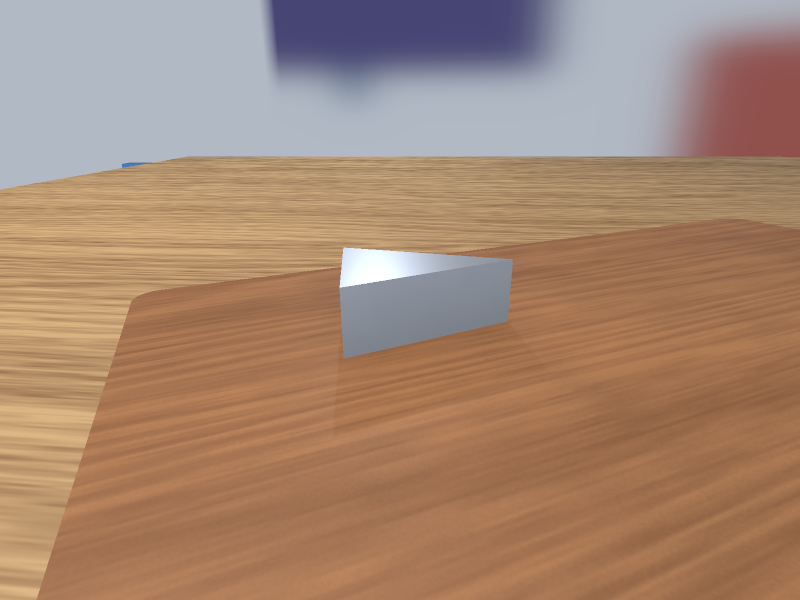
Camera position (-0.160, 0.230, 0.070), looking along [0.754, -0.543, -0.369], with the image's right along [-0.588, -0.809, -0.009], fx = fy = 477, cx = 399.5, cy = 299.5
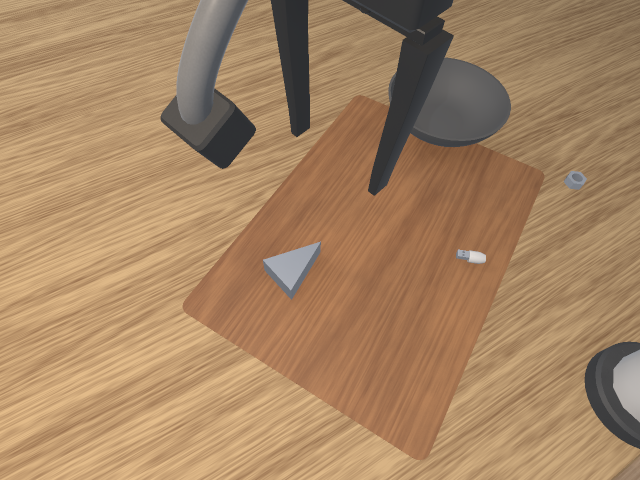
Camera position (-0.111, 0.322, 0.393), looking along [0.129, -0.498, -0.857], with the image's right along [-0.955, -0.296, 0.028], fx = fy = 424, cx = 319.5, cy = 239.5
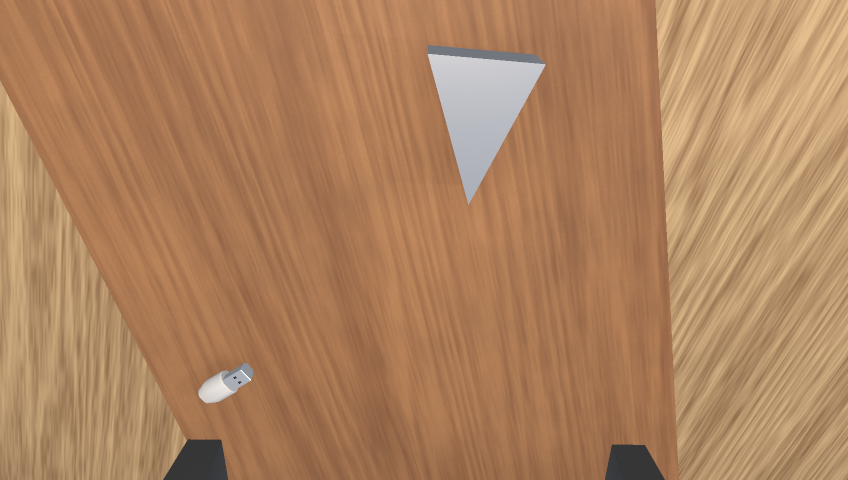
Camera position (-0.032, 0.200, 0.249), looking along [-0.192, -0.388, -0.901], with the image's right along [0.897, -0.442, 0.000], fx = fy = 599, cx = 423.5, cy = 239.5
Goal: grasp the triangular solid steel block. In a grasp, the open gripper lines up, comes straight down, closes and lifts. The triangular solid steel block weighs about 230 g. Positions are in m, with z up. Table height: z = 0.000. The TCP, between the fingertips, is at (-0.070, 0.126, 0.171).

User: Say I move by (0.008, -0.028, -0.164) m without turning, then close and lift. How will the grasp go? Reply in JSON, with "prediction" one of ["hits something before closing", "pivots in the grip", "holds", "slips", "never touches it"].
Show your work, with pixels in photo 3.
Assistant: Open fingertips: (389, 214) and (542, 217)
Their height above the table: 0.007 m
Way in: clear.
Between the pads: nothing. They close 0.005 m to the side of it.
Answer: {"prediction": "never touches it"}
